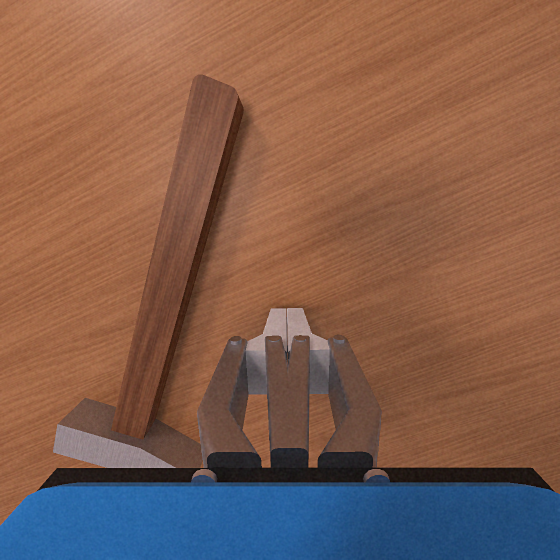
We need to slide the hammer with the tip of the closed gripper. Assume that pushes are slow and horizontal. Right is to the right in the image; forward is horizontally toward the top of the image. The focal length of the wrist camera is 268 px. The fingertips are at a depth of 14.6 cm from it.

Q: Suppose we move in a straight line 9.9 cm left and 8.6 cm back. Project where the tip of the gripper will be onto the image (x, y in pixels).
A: [131, 447]

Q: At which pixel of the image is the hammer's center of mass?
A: [129, 422]

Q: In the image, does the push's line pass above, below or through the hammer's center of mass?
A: Below it

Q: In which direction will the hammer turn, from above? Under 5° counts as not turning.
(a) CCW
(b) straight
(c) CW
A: c

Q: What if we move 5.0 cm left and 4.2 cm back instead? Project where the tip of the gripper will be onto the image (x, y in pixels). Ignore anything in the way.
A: [201, 389]

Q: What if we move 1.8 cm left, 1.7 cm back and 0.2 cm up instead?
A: [254, 354]

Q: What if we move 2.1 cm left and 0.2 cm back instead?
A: [248, 328]
